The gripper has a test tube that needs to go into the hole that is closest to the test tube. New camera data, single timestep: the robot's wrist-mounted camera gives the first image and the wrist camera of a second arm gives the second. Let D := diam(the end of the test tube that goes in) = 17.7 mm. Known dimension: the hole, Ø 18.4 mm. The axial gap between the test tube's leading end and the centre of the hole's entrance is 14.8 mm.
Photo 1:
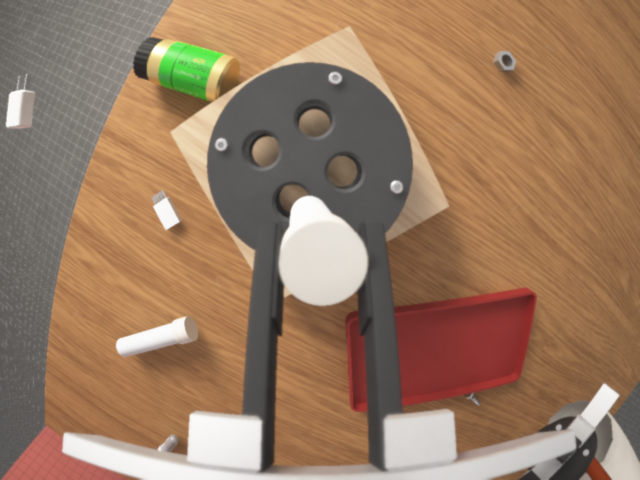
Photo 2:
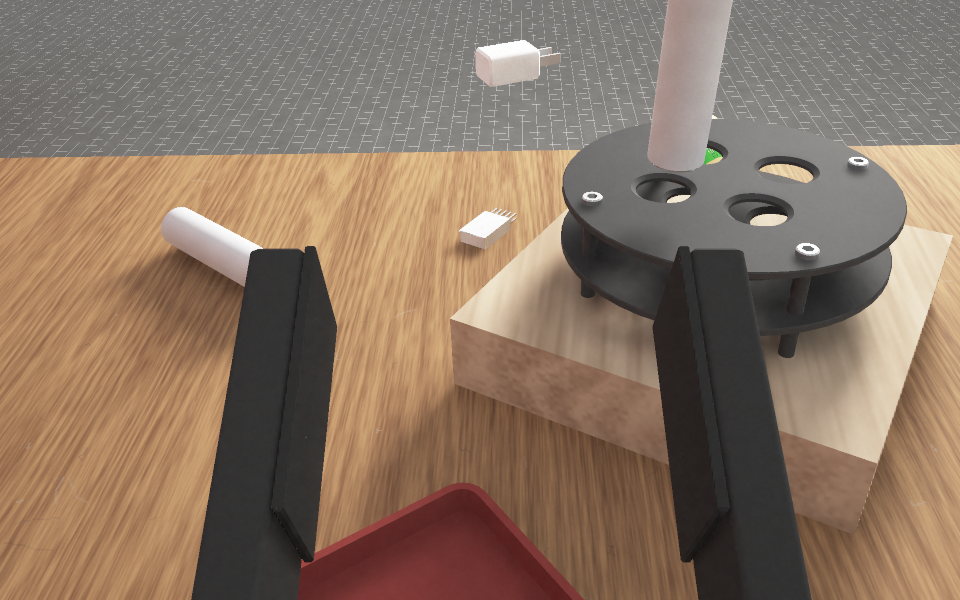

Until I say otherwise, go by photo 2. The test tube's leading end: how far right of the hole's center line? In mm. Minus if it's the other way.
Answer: 2.8

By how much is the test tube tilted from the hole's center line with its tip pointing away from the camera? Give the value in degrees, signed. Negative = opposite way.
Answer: 2.2

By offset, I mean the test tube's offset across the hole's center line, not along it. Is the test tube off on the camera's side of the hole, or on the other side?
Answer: the camera's side

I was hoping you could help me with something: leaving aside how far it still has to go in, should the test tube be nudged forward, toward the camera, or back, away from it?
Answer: back

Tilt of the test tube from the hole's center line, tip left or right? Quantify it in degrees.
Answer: 2.6° left

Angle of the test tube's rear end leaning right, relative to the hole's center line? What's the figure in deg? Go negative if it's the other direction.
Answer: 2.6
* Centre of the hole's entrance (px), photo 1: [292, 202]
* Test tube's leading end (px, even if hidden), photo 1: [309, 214]
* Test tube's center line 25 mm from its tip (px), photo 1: [311, 223]
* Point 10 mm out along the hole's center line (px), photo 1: [290, 204]
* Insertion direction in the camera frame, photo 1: [0.00, -0.23, 0.97]
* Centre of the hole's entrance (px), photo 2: [663, 187]
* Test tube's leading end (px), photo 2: [675, 160]
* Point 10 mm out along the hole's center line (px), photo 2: [666, 160]
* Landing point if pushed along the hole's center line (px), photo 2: [670, 201]
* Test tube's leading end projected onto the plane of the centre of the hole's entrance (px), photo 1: [309, 210]

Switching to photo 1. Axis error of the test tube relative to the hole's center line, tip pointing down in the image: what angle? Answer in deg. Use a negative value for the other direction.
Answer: 0.5
